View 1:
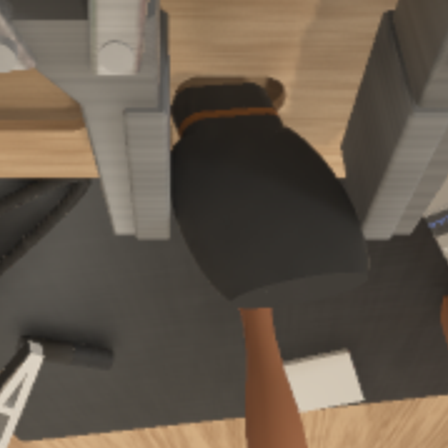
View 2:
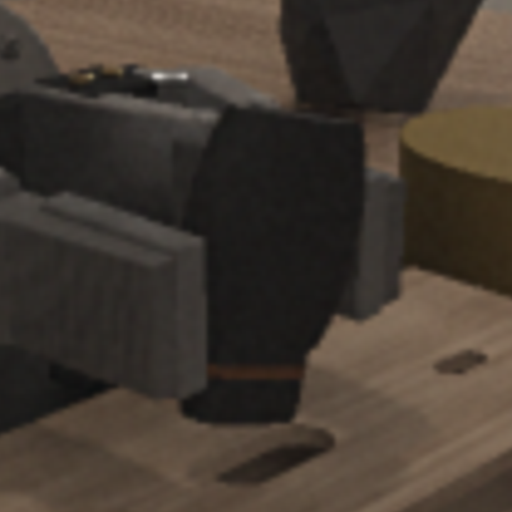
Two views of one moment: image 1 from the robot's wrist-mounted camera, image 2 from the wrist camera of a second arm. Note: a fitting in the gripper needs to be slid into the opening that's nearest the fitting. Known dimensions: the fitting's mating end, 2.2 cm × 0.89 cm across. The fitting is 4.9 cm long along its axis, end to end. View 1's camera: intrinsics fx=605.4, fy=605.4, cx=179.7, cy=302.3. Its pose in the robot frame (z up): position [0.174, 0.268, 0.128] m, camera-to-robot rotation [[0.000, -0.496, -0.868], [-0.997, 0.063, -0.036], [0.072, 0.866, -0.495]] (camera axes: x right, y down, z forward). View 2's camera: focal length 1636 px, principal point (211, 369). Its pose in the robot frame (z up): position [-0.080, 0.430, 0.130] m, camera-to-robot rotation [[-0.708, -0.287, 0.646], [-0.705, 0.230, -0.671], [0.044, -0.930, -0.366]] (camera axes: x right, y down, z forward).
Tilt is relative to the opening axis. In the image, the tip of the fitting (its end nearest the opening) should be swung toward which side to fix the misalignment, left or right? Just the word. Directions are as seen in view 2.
right

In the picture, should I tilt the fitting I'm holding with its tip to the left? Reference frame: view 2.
No

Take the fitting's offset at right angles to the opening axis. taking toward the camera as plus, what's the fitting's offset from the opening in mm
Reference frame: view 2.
-1.0 mm

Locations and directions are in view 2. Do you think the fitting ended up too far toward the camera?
No

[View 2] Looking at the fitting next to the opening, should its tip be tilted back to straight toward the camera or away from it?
Its tip should be tilted back away from the camera.

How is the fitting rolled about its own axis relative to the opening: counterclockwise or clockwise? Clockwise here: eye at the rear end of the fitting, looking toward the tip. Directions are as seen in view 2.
Clockwise

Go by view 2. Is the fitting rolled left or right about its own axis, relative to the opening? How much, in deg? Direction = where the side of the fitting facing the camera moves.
9° left

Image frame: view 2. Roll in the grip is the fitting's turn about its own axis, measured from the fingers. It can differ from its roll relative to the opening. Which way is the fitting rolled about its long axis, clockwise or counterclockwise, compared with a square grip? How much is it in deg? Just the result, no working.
9° clockwise

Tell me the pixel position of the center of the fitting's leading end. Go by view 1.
(218, 101)

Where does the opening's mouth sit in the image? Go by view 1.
(230, 98)

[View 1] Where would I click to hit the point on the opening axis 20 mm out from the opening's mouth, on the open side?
(233, 165)

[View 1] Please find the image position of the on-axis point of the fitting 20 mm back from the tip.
(248, 170)

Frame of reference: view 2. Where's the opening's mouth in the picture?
(271, 453)

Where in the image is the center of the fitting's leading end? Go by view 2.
(237, 416)

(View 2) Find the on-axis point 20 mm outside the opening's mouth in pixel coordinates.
(272, 339)

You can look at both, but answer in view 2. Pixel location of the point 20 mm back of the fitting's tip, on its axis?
(261, 295)

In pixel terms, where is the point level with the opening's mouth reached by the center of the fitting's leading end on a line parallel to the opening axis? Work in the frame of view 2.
(237, 450)

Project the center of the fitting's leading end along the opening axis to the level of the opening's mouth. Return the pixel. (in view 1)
(217, 81)
